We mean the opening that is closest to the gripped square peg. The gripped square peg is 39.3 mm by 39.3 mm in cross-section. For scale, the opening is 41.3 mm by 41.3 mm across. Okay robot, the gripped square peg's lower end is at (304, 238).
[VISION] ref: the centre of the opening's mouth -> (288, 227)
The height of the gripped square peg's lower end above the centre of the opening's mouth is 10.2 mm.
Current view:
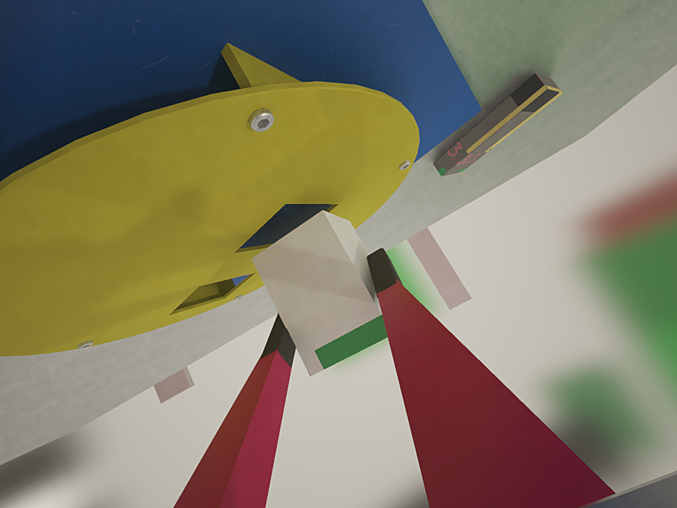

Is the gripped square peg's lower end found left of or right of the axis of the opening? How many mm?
Right, 4.6 mm

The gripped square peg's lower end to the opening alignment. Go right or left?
Left

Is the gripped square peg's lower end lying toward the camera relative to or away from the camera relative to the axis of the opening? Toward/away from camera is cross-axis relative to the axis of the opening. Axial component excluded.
Toward

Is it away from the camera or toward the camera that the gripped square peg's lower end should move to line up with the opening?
Away
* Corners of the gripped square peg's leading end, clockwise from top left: (251, 258), (322, 210), (349, 221), (292, 258)
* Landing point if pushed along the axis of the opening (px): (295, 220)

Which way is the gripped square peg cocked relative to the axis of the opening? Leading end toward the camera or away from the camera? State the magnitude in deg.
0°
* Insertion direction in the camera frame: [-0.48, -0.86, 0.17]
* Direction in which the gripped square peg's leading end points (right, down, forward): [-0.48, -0.86, 0.17]

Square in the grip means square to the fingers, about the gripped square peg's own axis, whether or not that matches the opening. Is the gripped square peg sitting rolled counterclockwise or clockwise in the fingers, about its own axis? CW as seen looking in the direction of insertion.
Counterclockwise
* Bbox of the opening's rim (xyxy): [234, 203, 338, 253]

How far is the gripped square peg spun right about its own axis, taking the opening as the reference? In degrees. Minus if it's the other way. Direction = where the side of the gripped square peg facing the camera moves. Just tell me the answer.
16

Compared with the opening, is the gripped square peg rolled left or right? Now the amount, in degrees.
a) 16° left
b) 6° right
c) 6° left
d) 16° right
d
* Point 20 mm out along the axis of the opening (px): (306, 261)

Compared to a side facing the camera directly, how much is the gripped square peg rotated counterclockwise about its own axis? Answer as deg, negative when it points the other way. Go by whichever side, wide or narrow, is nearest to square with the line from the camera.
20
